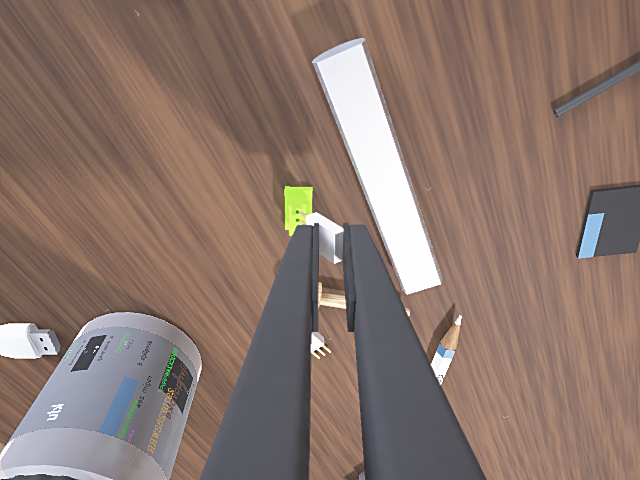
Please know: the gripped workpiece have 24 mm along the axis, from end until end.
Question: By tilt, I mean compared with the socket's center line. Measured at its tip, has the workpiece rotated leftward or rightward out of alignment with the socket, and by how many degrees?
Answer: Leftward, 33.8°
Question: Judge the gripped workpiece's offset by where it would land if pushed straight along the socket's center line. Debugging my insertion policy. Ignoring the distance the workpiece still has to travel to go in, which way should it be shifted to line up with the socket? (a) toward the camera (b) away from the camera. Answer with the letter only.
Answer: b
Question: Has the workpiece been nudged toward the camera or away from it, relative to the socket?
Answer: Toward it
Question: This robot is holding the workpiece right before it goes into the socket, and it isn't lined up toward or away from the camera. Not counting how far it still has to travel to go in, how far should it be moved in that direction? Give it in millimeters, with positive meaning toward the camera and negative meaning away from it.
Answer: -2 mm
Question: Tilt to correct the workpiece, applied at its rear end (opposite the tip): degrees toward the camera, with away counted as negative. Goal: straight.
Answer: -8.4°
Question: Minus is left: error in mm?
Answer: 1 mm
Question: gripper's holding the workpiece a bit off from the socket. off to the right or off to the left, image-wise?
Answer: to the right
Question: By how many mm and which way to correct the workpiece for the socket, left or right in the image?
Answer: 1 mm left
